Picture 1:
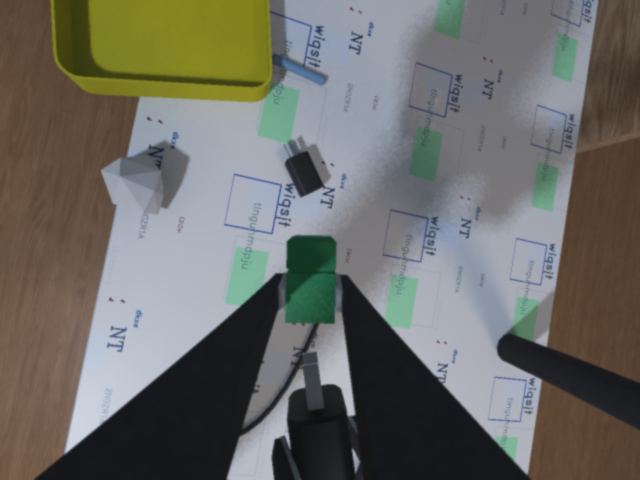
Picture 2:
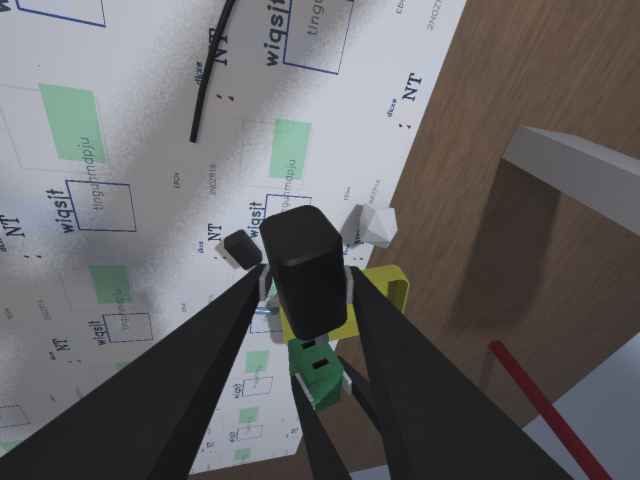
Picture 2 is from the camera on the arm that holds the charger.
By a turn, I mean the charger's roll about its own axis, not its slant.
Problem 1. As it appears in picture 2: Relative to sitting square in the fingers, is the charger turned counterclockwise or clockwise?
Counterclockwise
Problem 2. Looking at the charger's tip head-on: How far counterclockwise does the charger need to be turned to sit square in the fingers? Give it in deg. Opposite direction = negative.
24.5
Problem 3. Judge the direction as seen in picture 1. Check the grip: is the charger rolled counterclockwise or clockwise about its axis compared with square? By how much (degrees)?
24.5° clockwise
